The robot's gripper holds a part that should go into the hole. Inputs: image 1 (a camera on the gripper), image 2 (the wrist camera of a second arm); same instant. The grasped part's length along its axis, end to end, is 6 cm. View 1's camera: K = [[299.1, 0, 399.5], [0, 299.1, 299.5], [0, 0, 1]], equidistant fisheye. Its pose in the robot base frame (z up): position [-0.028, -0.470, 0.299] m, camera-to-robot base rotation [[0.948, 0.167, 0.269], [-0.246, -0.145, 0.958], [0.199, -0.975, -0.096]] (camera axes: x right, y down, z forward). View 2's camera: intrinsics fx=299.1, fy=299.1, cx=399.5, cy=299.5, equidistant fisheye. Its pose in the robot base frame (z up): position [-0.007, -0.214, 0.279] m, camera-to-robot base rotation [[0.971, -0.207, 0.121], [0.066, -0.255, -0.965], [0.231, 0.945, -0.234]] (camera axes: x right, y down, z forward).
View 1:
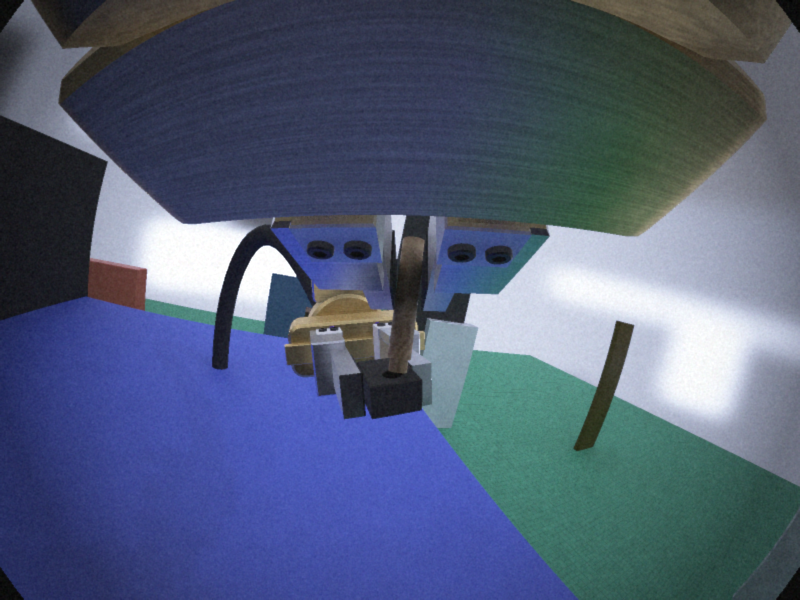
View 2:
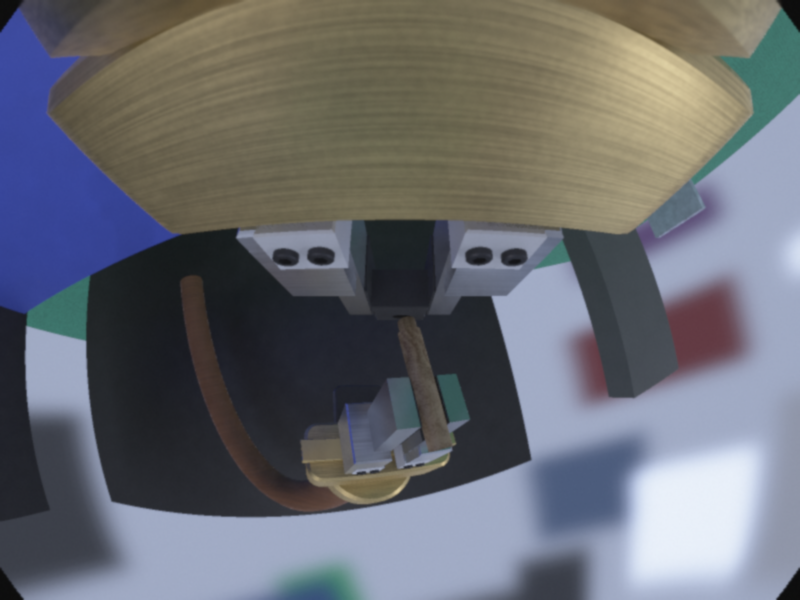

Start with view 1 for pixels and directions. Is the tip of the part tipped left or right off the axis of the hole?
left
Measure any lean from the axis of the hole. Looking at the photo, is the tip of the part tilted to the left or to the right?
To the left.
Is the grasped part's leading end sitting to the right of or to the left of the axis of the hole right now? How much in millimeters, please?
right, 2 mm
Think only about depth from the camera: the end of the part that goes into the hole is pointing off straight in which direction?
Toward the camera
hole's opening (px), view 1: (392, 374)
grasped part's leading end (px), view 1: (397, 371)
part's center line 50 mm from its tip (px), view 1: (411, 261)
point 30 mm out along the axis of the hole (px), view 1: (390, 308)
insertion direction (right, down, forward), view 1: [0.02, 0.98, 0.18]
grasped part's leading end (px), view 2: (405, 320)
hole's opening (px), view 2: (401, 316)
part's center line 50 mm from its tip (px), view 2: (434, 426)
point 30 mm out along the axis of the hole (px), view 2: (401, 382)
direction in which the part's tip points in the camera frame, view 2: [-0.23, -0.86, 0.46]
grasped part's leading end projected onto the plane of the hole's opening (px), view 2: (405, 317)
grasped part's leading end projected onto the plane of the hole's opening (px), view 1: (397, 374)
